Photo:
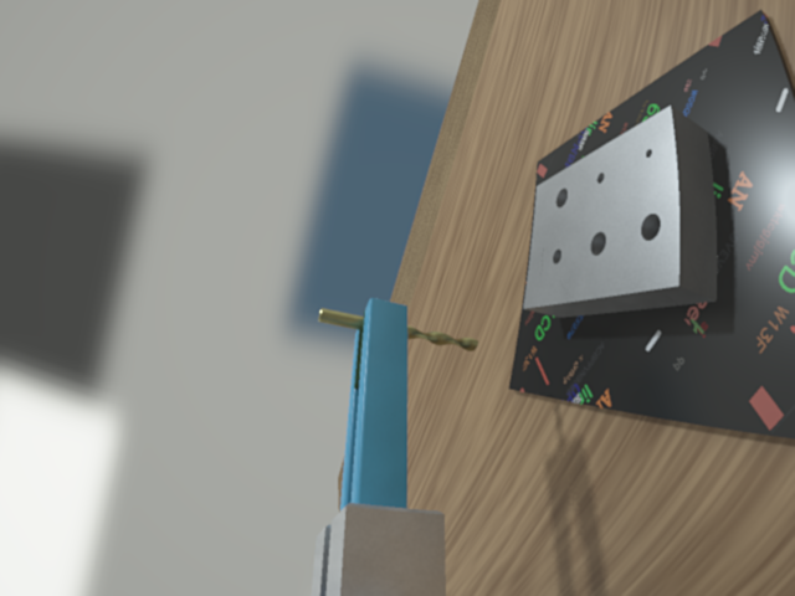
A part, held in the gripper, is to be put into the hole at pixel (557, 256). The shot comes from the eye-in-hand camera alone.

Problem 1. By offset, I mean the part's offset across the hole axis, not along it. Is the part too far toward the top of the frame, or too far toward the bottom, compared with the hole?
Too far toward the bottom
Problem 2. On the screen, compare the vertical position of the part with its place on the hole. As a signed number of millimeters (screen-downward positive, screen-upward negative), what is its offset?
+36 mm
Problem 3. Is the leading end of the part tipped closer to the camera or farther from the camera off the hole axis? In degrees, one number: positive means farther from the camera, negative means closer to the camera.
0.1
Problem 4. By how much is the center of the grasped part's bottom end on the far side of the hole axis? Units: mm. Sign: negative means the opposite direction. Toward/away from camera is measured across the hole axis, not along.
18
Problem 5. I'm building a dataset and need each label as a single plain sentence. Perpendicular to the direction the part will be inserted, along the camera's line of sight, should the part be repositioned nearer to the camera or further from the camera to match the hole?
It should be repositioned nearer to the camera.
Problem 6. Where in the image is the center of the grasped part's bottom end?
(475, 345)
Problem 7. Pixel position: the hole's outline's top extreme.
(558, 249)
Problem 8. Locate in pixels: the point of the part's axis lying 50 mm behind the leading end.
(336, 318)
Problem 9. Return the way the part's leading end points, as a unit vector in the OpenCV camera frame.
[0.96, 0.21, 0.20]
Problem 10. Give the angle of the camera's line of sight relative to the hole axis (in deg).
57.9°
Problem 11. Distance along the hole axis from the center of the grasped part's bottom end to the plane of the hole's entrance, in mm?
13 mm
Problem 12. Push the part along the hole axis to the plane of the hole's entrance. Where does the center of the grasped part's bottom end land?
(506, 351)
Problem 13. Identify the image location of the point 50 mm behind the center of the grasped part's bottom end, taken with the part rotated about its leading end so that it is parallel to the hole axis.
(336, 317)
